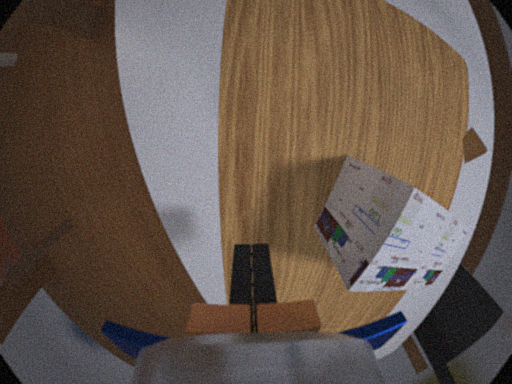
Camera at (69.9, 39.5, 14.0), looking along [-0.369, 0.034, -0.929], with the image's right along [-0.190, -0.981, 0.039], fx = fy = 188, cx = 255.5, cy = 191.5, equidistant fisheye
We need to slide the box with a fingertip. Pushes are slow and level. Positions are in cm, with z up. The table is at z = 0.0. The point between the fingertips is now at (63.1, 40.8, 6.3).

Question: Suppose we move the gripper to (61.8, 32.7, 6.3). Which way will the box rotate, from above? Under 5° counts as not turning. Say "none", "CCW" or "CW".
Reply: none

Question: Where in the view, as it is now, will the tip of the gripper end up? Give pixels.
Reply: (380, 242)
